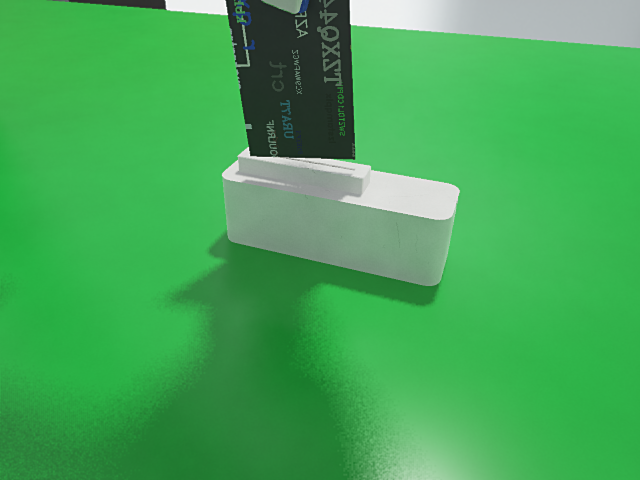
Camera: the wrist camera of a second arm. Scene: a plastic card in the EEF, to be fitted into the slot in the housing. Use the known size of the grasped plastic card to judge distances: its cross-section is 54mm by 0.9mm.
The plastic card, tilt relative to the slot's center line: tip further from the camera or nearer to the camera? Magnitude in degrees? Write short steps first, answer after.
If it were straight, the plastic card would be seen about 65° from end-on
It's seen about 65° from end-on
Its back end leans 65 - 65 = 0°
So: 0°
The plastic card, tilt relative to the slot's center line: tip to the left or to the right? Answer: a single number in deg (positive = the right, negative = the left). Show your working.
Tip at (301,157)
50 mm back along its center line: (291,54)
If it were straight, that would be at (301,54)
The difference has a component of 10.3 px to the left
At about 2.26 px/mm, that's 10.3 / 2.26 = 4.6 mm
Its back end leans asin(4.6 / 50) = 5° that way, so its tip points to the right
So: 5
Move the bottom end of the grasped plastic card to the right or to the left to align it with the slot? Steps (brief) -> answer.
Tip at (301,157), slot at (303,160)
Gap along the axis ≈ 4.4 mm
Pushed straight in, it lands at (301,166)
Its miss has a component of 1.6 px to the left
Scale that way ≈ 1.98 px/mm
Offset = 1.6 / 1.98 = 0.8 mm
So: Right
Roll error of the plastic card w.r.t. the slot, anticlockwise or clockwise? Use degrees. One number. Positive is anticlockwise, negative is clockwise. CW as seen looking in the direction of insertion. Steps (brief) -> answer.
Across its tip, its midline runs from (253,156) to (352,159)
Matched to the slot, that would run from (255,153) to (351,162)
So it's rolled about 7° anticlockwise
So: 7
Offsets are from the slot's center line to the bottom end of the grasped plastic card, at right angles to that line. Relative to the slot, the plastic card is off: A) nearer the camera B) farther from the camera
A
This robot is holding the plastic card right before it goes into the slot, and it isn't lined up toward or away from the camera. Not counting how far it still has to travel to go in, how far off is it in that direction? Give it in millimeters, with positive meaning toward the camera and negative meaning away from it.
+6.1 mm
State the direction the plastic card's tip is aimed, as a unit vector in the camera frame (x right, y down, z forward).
[0.07, 0.83, 0.56]
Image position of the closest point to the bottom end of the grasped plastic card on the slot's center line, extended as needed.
(303,152)
